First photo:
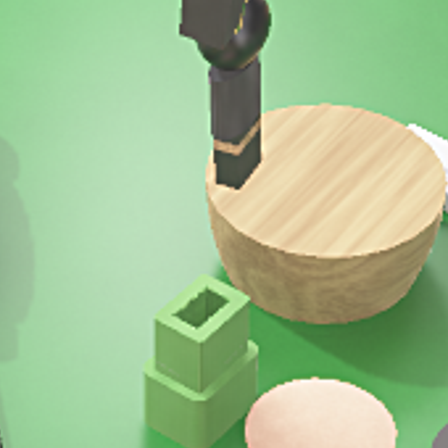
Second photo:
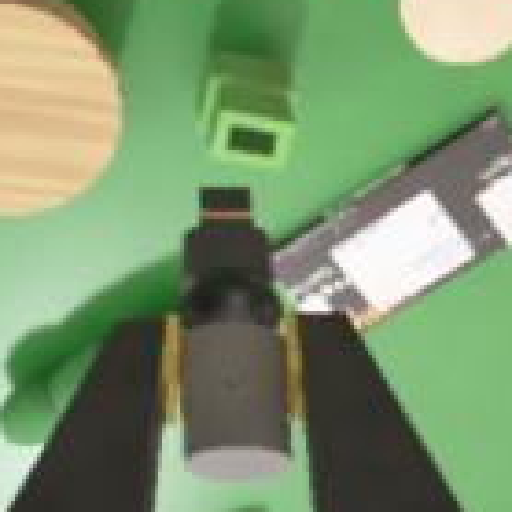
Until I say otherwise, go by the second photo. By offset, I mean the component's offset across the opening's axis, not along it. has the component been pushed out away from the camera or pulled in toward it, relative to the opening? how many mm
pulled in toward the camera, 4.4 mm

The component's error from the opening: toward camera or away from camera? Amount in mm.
Toward camera, 4.4 mm.

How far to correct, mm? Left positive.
-6.7 mm

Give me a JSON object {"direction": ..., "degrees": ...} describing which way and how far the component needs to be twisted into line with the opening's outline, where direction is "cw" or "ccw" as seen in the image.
{"direction": "cw", "degrees": 11}

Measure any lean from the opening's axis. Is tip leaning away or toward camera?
toward

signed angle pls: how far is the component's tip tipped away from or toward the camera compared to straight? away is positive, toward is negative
-4°
